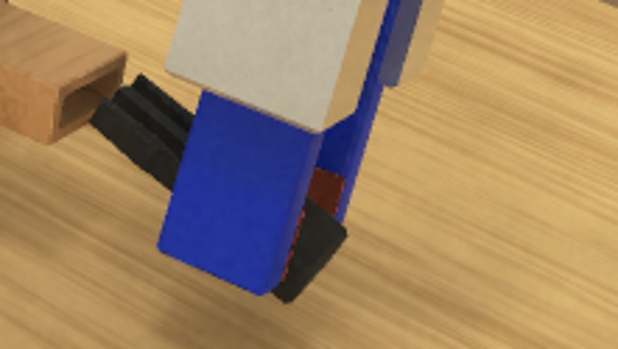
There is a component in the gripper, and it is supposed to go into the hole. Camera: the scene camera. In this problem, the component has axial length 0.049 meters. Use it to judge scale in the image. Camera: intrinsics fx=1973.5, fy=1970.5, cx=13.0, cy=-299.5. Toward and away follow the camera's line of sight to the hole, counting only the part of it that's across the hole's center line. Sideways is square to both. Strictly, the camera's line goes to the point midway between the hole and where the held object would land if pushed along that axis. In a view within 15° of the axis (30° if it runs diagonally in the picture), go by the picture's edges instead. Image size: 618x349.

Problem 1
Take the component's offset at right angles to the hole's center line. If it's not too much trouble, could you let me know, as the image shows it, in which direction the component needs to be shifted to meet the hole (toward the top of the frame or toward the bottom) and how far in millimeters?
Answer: Toward the bottom of the frame, 2.1 mm

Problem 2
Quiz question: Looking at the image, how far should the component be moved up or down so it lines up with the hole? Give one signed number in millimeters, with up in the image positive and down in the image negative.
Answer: -2.1 mm

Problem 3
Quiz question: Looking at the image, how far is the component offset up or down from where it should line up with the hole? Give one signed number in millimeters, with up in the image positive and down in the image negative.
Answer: +2.1 mm

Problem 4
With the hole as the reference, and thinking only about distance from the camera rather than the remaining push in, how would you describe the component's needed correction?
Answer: Closer to the camera

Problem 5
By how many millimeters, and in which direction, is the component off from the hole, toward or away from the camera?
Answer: 3.9 mm away from the camera

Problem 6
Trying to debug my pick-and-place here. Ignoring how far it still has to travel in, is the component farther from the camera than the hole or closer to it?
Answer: Farther

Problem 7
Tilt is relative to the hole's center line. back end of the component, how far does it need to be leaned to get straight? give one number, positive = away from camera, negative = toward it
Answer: -14°

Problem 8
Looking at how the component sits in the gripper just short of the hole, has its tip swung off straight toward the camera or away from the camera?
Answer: Its tip has swung 14° toward the camera.

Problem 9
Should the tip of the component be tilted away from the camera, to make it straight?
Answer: Yes

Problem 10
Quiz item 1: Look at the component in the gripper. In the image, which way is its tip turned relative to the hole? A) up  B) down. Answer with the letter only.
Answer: A
